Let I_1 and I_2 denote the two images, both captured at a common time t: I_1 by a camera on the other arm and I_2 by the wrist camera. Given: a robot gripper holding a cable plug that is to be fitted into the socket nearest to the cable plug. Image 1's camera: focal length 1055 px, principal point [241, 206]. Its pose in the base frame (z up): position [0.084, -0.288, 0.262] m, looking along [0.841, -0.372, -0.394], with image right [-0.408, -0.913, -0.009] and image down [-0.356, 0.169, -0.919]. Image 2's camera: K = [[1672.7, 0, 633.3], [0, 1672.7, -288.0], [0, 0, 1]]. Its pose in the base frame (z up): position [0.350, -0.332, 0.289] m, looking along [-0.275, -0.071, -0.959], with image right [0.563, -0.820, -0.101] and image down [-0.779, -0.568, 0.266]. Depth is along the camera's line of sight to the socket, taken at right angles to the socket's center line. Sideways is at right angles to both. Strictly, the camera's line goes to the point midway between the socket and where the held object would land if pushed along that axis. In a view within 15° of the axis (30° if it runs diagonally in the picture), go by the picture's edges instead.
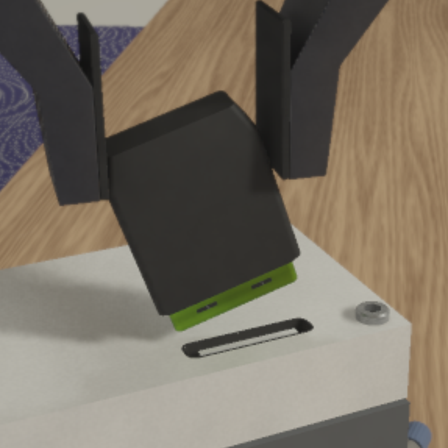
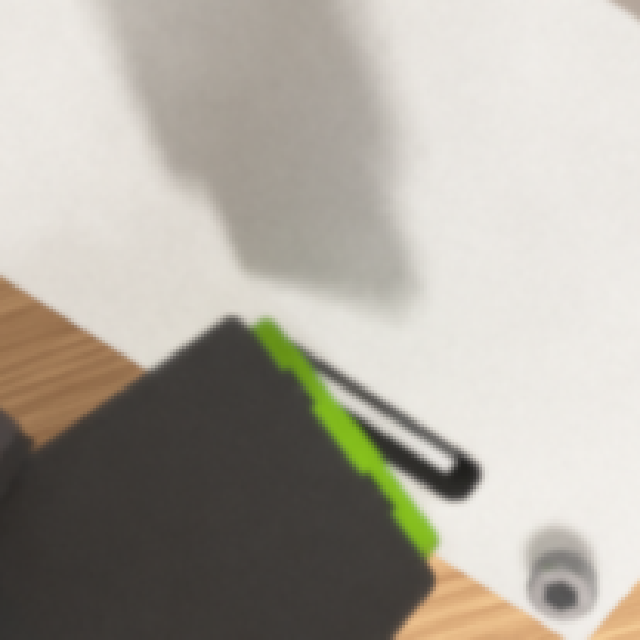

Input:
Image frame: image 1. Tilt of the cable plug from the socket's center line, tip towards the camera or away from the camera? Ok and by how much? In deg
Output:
8° away

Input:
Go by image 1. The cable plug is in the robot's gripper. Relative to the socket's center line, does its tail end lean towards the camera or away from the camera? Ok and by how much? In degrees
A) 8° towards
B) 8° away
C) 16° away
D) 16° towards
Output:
A

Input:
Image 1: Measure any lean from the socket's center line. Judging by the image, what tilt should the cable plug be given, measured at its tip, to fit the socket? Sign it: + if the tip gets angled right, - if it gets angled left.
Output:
-17°

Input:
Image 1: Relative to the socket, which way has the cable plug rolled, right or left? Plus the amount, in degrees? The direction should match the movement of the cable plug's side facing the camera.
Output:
8° left

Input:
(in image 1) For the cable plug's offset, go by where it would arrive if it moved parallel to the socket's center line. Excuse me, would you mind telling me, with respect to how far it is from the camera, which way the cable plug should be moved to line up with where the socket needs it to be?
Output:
Nearer the camera

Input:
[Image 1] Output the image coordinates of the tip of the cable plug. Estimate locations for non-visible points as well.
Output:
[235, 301]

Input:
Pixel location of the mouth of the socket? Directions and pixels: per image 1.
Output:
[248, 337]

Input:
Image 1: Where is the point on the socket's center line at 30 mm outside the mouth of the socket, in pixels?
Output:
[247, 191]

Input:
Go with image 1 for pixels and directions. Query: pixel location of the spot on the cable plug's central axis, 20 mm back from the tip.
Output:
[202, 214]

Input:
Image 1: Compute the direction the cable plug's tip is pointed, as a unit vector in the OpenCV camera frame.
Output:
[0.30, 0.82, 0.49]

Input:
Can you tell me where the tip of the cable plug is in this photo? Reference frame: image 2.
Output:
[341, 437]

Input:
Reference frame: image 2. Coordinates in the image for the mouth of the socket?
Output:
[358, 414]

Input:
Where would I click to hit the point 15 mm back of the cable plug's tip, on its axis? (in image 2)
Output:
[244, 526]

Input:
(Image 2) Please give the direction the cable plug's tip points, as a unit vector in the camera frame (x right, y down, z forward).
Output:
[0.35, -0.07, 0.93]

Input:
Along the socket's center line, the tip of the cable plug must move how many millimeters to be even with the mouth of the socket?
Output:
6.8 mm

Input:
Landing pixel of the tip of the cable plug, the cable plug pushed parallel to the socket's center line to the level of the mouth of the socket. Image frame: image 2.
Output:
[360, 387]

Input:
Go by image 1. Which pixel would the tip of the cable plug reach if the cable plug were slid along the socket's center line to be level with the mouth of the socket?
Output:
[236, 332]
